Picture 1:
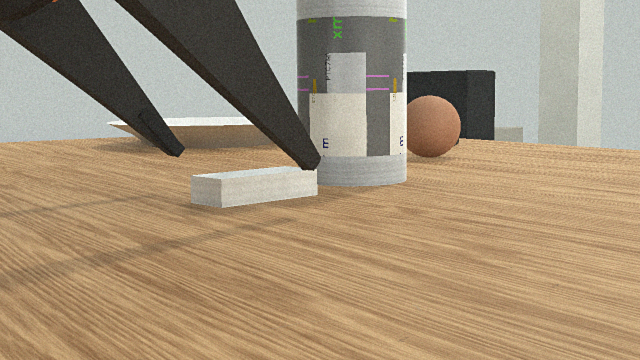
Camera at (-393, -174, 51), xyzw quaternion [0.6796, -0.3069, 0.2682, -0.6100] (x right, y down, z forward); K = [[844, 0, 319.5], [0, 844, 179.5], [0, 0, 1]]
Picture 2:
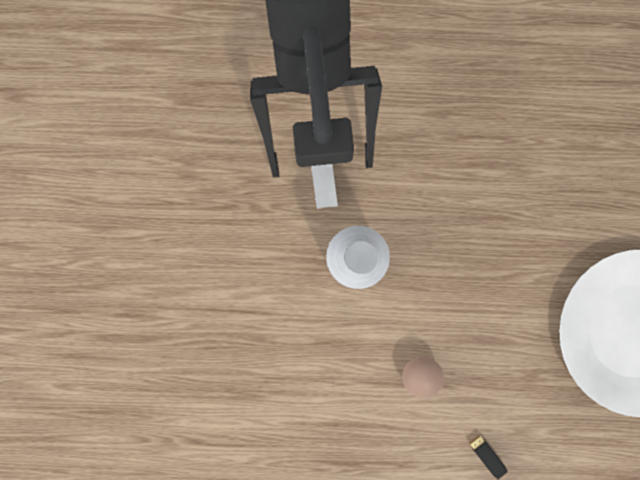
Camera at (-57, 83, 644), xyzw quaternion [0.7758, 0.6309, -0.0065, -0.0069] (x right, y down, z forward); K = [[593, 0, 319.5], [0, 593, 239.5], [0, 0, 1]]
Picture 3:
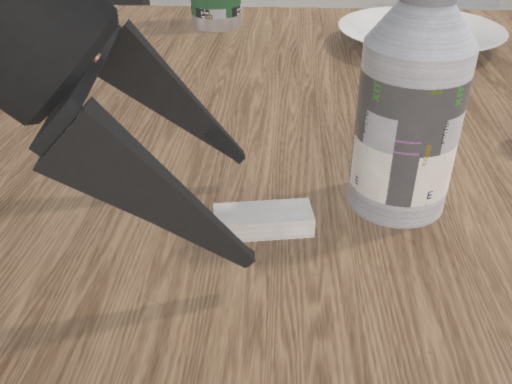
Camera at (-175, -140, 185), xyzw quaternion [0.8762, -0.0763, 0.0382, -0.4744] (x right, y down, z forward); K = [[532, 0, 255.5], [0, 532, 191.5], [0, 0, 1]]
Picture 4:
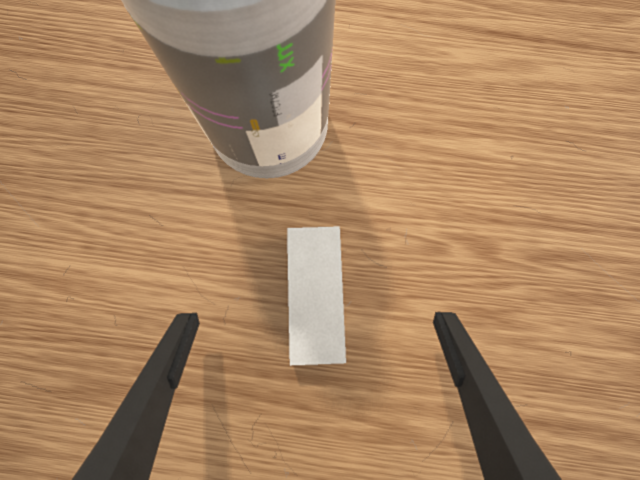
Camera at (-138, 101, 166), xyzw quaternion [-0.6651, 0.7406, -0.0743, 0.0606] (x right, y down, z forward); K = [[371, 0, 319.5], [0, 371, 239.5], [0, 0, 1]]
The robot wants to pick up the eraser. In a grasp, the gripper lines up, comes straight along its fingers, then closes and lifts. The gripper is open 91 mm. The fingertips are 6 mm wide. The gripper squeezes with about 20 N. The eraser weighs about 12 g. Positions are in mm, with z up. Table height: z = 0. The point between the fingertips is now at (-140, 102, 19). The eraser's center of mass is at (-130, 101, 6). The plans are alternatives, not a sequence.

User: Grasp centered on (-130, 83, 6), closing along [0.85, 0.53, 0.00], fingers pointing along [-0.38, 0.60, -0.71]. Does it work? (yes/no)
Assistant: no

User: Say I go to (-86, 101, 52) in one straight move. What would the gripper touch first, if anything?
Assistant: Nothing

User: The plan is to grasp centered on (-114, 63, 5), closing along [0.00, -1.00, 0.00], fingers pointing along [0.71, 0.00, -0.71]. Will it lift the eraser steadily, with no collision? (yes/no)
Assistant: no

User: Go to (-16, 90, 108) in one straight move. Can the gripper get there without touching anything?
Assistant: No.

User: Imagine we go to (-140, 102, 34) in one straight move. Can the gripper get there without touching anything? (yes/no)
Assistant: yes

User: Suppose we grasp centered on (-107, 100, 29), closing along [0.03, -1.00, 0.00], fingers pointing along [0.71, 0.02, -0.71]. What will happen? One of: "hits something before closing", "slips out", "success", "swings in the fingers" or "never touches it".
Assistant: never touches it

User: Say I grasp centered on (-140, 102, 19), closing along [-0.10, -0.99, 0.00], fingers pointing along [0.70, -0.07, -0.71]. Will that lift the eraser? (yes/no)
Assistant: no

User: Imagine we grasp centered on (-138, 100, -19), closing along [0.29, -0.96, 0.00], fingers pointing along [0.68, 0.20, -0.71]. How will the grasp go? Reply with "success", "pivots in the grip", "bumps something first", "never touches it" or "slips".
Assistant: bumps something first

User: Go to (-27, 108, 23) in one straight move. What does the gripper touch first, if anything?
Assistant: Nothing
